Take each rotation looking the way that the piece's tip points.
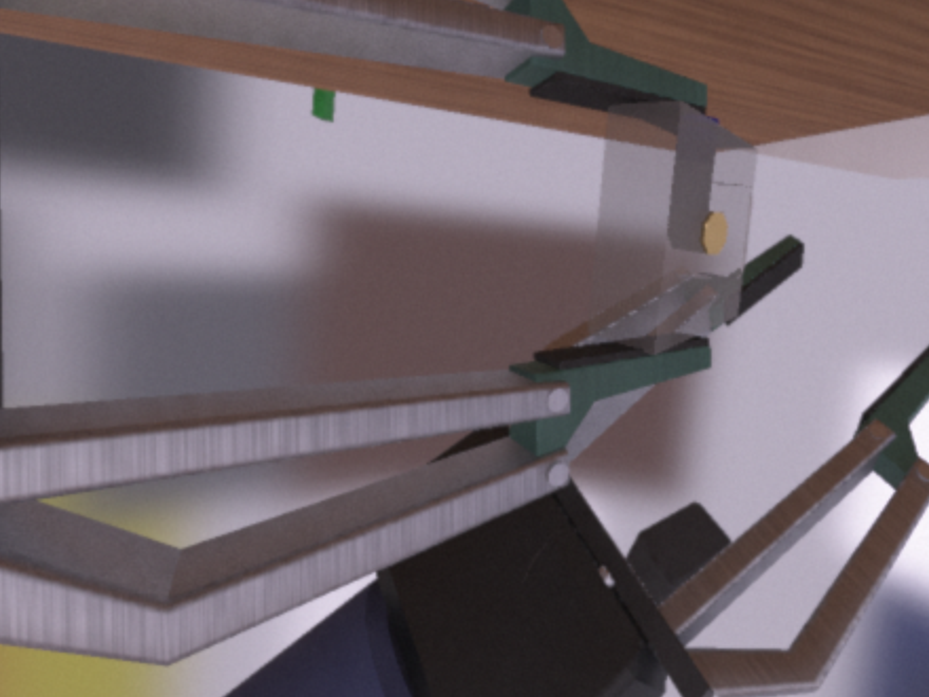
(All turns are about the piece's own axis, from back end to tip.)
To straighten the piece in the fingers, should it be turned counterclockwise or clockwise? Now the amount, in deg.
counterclockwise, 9.0 deg
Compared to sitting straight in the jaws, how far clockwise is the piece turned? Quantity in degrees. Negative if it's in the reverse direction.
9.0
